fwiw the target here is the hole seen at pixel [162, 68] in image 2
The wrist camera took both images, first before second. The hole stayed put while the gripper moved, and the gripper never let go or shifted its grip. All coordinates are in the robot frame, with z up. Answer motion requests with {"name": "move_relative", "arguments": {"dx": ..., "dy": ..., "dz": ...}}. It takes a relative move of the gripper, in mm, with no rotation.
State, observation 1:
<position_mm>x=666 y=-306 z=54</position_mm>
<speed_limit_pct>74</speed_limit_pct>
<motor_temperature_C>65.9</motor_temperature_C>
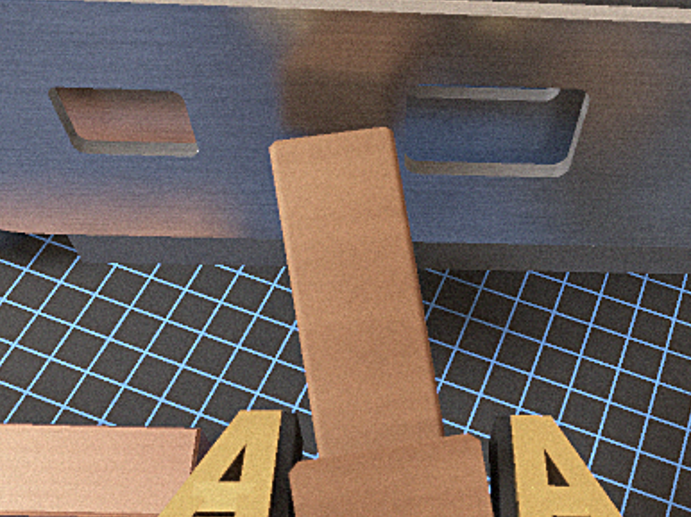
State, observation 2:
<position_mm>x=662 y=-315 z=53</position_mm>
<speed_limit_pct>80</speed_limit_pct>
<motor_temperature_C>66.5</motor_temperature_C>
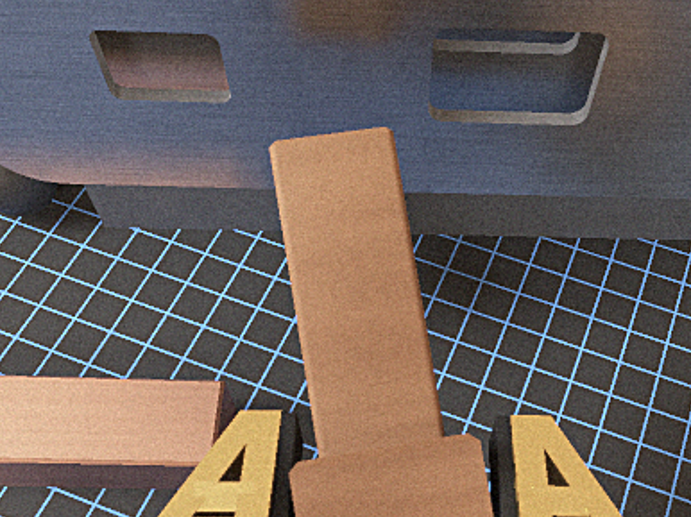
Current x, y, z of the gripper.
x=662 y=-315 z=53

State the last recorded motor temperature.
66.5 C
